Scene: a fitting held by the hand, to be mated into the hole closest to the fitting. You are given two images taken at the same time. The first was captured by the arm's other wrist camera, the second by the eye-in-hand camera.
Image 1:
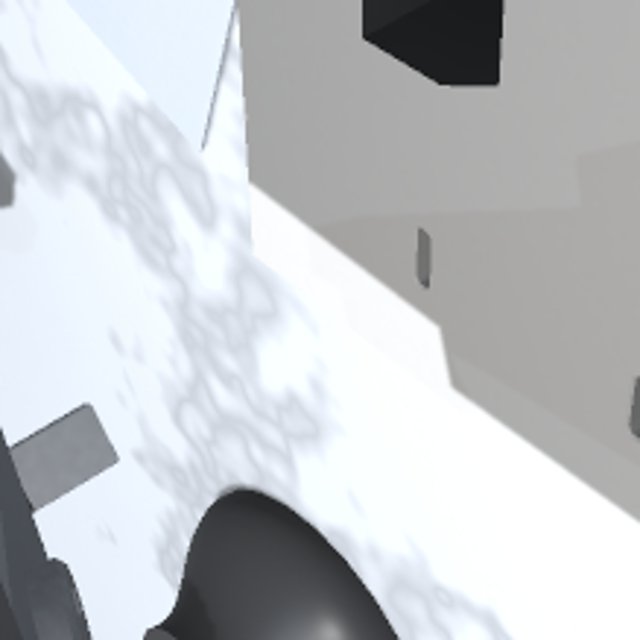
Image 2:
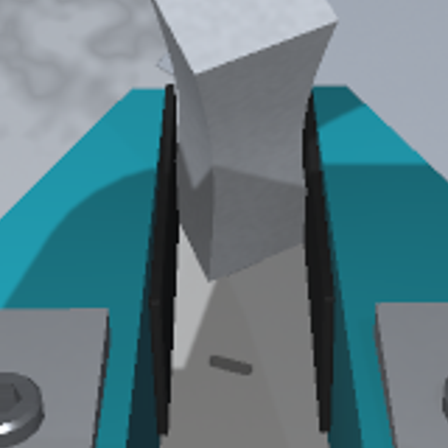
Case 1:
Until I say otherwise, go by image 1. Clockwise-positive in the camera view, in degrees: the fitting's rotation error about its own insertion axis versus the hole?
-40°

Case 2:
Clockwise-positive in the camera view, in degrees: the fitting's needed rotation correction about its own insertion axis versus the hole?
40°

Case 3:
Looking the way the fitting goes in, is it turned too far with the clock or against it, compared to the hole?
Against it

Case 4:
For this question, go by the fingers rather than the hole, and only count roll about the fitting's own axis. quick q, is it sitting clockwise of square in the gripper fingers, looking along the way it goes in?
no

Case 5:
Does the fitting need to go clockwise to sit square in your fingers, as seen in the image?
Yes

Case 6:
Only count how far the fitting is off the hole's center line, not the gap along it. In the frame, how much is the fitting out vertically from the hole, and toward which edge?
1 mm, toward the top edge

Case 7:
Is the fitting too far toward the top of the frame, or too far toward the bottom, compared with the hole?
Too far toward the top

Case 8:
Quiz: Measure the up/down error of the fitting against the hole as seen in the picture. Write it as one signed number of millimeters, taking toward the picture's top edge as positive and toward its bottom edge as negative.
+1 mm

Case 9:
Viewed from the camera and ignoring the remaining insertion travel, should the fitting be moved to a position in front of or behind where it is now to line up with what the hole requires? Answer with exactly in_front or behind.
behind
